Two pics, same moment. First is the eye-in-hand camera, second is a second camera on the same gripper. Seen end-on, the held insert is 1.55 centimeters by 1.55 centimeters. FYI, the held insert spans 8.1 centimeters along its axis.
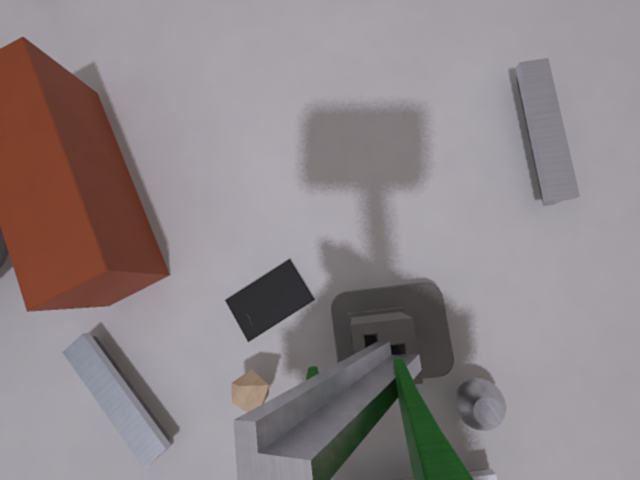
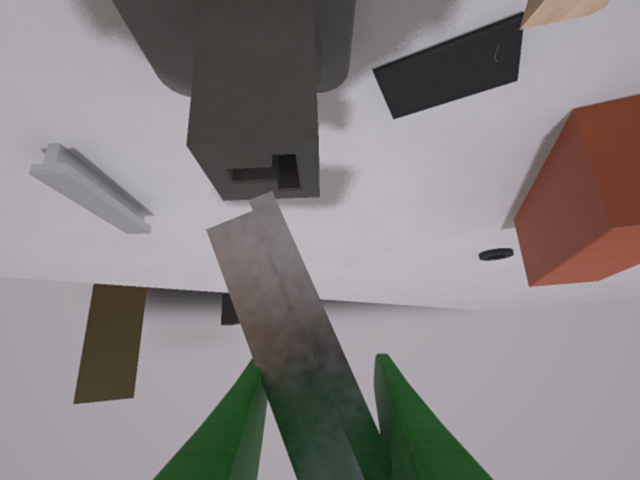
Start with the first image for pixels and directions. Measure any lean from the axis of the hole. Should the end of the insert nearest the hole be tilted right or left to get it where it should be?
left

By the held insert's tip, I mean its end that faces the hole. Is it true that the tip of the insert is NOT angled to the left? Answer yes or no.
yes

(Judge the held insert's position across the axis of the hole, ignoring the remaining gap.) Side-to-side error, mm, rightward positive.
4.0 mm

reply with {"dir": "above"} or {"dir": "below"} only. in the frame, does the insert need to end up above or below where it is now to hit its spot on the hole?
{"dir": "above"}

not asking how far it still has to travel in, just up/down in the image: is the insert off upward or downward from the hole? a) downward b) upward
a

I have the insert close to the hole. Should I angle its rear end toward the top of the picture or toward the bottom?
Top

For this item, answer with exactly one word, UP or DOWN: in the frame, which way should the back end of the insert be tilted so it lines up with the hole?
UP
